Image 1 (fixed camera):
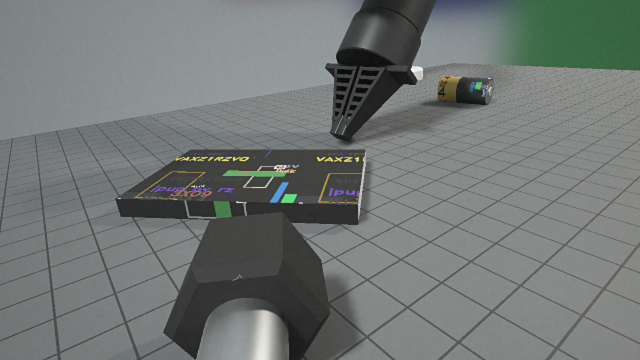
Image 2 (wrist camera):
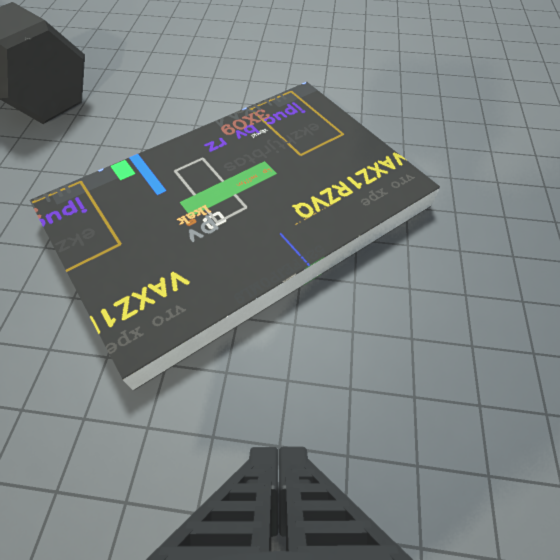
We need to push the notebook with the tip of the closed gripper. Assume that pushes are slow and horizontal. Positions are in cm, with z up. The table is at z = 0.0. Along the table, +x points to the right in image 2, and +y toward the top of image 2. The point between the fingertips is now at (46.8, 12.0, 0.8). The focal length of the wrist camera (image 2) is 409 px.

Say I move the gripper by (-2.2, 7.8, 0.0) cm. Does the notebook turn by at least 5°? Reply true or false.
true
